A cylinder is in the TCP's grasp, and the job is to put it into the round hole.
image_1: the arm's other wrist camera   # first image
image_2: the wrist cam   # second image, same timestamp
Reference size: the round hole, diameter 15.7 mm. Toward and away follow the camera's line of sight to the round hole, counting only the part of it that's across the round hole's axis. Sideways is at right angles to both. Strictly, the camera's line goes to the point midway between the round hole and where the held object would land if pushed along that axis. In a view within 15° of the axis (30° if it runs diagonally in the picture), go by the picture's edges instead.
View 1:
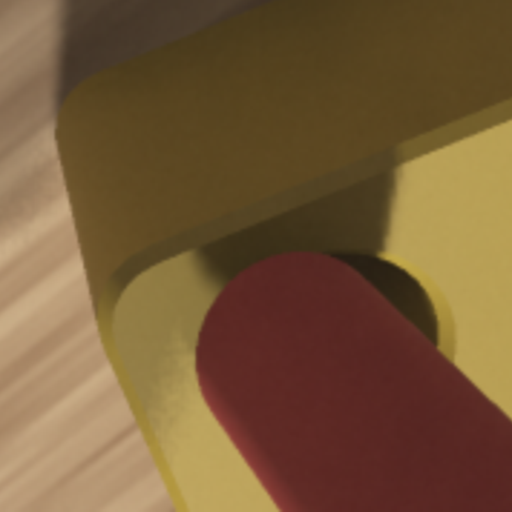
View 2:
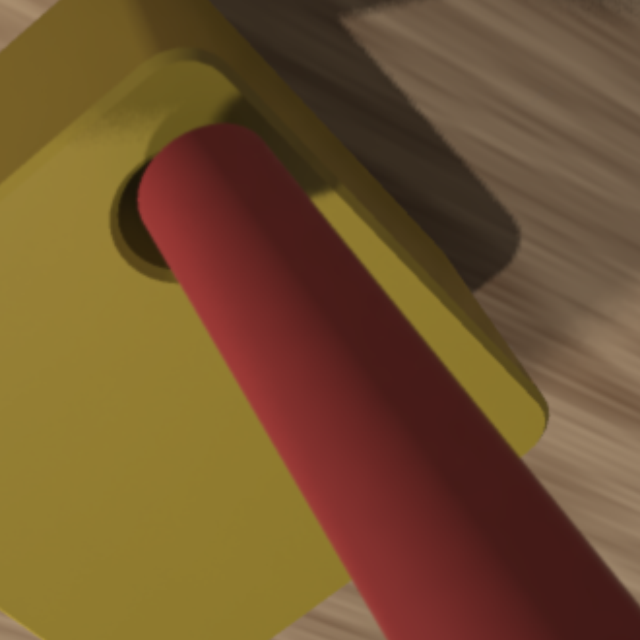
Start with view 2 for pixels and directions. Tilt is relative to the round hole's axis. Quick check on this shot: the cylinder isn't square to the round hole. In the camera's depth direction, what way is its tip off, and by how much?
Toward the camera, 8°
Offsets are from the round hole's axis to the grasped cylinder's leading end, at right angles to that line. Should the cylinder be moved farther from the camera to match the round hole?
Yes
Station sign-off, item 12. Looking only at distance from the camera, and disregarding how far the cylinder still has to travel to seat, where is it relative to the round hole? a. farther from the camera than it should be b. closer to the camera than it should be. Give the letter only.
b
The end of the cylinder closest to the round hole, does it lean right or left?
It leans left.
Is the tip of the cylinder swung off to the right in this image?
No.
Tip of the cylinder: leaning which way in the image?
Left
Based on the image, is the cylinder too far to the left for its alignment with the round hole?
No
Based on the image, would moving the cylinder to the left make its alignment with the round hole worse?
No
